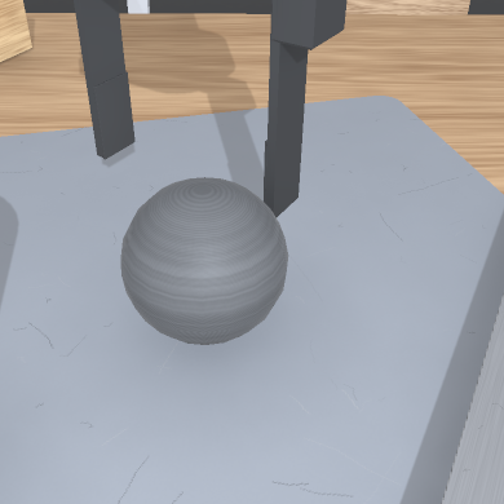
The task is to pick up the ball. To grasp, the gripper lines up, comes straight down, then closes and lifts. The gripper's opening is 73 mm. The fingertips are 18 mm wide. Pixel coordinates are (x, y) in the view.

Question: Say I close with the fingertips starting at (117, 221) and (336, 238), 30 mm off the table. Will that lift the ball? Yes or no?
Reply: Yes
